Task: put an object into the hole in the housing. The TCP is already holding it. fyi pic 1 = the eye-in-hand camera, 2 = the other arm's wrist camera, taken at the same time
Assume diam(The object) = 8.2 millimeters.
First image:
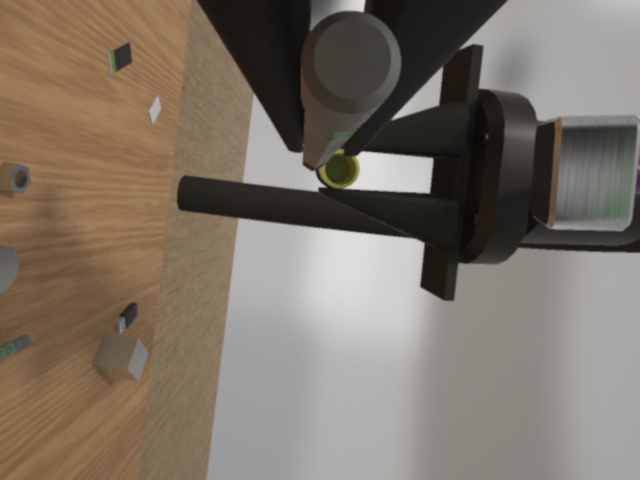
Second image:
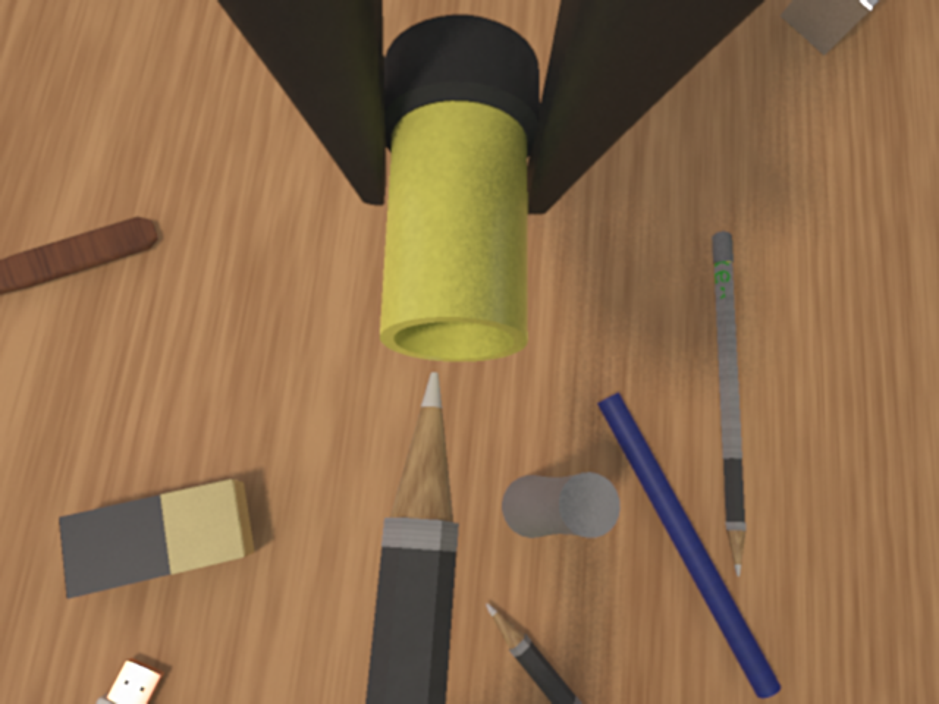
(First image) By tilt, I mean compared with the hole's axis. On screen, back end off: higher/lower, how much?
Higher, 3°

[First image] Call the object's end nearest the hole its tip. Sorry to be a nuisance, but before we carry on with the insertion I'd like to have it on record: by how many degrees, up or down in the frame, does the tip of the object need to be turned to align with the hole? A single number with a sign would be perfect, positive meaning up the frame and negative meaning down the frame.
+3°

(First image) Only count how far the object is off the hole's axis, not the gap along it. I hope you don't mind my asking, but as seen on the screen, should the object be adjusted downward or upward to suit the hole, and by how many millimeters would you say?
Downward, 2.3 mm

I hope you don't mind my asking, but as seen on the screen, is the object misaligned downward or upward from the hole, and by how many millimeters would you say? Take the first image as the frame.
Upward, 2.3 mm

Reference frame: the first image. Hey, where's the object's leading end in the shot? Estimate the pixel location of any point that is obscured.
(311, 162)

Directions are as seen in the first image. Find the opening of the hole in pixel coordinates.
(340, 169)

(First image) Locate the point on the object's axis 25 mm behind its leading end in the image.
(313, 158)

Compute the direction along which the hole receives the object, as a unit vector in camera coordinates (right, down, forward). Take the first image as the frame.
[-0.04, -0.15, 0.99]

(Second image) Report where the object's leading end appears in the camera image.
(434, 373)

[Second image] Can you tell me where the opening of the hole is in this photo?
(453, 341)

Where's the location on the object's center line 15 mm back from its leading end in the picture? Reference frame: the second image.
(423, 504)

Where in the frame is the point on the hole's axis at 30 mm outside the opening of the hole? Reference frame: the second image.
(444, 667)

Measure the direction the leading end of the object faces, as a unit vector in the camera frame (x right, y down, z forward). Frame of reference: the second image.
[0.07, -0.95, 0.30]

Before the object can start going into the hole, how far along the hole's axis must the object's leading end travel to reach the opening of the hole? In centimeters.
0.04 cm

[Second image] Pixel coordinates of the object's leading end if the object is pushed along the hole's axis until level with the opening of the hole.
(434, 369)

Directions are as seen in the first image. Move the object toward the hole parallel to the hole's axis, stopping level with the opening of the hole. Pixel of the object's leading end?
(311, 162)

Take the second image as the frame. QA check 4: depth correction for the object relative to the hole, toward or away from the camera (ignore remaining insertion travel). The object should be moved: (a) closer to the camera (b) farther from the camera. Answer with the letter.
a

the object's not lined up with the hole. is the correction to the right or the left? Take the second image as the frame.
to the right
